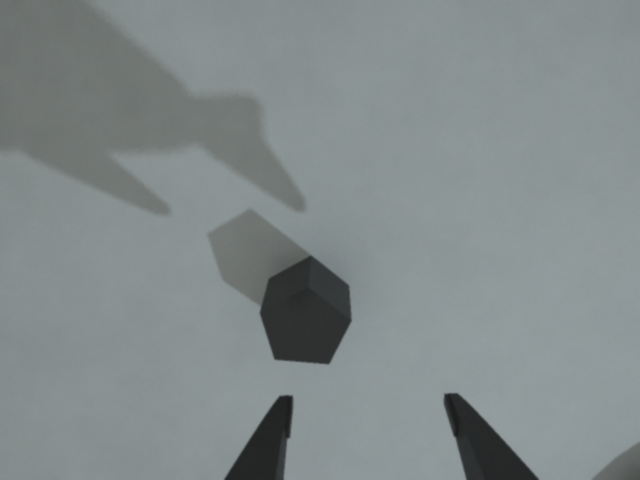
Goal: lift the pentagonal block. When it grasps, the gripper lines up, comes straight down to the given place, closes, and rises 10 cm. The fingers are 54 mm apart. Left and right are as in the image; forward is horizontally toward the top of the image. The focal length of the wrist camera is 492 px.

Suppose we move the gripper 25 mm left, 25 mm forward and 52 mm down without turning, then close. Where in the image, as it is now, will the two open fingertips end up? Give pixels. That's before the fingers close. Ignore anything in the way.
[244, 274] and [366, 271]

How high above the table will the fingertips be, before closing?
17 mm

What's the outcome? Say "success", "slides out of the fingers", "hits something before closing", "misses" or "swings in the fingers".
slides out of the fingers
